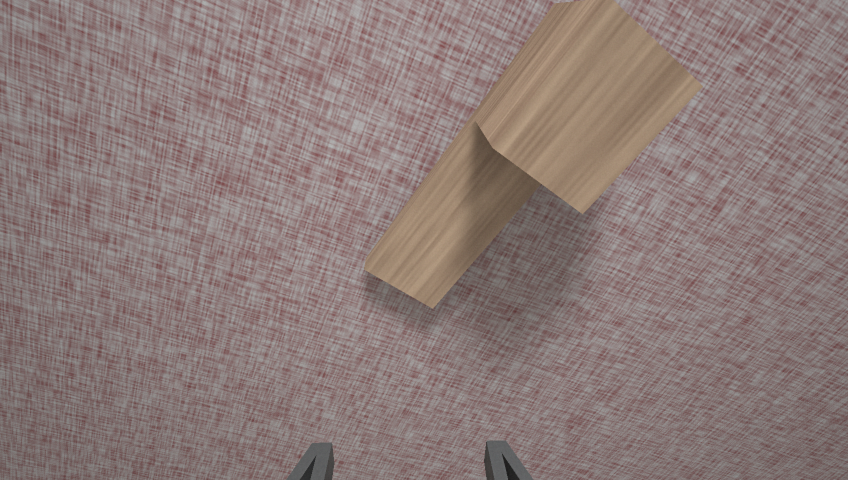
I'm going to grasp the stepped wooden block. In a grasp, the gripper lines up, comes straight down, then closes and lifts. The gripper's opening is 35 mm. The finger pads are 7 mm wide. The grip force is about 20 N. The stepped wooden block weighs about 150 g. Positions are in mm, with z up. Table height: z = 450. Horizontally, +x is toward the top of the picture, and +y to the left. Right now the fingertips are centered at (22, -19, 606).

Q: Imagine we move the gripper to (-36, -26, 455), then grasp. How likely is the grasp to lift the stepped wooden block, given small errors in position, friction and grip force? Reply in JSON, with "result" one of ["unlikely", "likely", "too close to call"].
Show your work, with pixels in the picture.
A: Open fingertips: (394, 292) and (452, 292)
Their height above the table: 5 mm
Way in: clear.
The fingers overlap it by 8 mm from their tips.
They only catch its edge, so the first finger pushes it aside.
Answer: {"result": "unlikely"}
